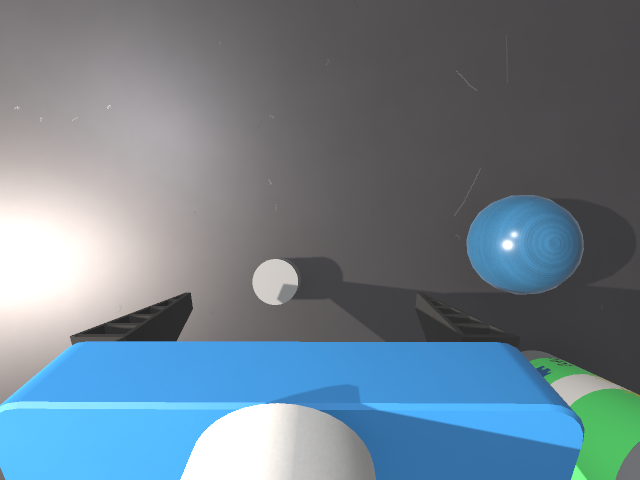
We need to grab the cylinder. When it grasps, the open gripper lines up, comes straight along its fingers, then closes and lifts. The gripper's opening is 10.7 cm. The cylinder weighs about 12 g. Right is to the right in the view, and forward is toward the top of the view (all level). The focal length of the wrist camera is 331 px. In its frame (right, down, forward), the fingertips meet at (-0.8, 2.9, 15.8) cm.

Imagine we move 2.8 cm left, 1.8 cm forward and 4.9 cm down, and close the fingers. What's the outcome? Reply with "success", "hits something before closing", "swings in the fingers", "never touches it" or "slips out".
success

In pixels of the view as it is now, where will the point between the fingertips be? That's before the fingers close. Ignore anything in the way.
(263, 260)

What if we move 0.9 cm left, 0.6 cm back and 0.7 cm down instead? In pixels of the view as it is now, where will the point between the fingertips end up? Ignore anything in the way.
(286, 310)

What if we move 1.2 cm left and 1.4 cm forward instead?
(277, 270)

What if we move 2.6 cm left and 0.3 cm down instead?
(250, 299)

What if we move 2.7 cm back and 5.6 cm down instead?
(308, 330)

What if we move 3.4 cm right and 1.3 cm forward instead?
(374, 274)

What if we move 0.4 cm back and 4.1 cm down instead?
(307, 296)

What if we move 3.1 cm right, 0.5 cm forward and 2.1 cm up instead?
(375, 297)

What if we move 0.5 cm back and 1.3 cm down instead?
(305, 306)
